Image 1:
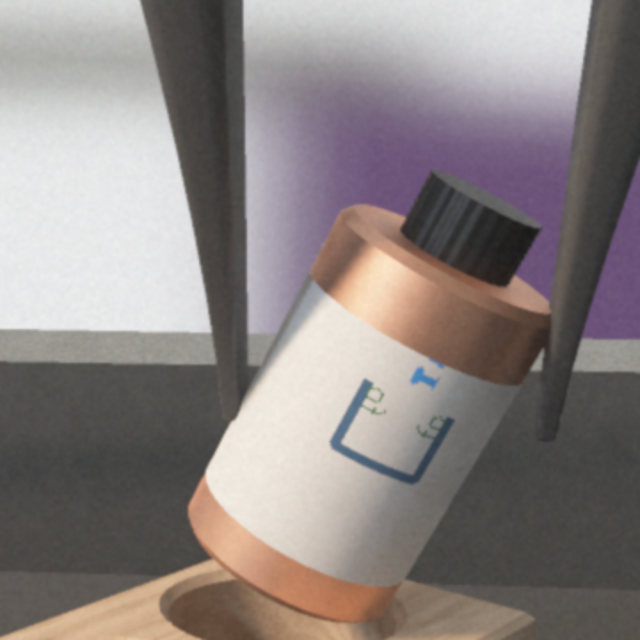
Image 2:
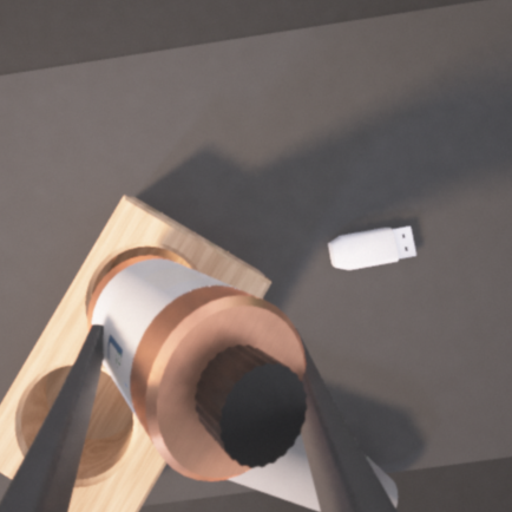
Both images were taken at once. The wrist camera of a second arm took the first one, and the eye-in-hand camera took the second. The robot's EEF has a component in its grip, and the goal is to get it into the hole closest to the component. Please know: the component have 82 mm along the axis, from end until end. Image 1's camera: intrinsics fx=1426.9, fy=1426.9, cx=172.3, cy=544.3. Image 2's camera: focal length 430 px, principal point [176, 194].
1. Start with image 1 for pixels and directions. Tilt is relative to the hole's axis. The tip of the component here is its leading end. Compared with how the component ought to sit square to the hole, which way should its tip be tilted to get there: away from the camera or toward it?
Toward it
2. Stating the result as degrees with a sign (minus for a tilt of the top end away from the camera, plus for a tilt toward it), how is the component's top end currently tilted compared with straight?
+5.4°
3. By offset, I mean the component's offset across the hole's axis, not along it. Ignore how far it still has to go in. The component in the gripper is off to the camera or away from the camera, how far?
To the camera, 1.2 mm.
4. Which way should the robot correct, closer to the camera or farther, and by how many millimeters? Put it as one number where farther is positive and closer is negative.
+1.2 mm
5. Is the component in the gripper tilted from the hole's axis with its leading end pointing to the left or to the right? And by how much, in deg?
left, 24.2°
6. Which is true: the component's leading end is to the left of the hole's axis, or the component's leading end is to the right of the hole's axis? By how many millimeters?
left, 0.1 mm
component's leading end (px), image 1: [284, 561]
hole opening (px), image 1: [282, 606]
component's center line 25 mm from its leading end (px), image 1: [341, 459]
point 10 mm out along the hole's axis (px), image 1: [284, 561]
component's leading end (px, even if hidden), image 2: [144, 312]
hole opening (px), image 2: [146, 303]
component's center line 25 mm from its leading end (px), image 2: [168, 332]
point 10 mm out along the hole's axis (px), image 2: [144, 309]
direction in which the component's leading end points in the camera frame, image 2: [-0.39, -0.02, 0.92]
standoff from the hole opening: 10.3 mm
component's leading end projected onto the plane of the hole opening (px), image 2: [146, 306]
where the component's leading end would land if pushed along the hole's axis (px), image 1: [281, 608]
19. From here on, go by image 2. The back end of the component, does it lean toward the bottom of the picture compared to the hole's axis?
yes
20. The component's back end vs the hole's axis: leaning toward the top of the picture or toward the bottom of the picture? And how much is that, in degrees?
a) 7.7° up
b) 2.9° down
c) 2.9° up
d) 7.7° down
b
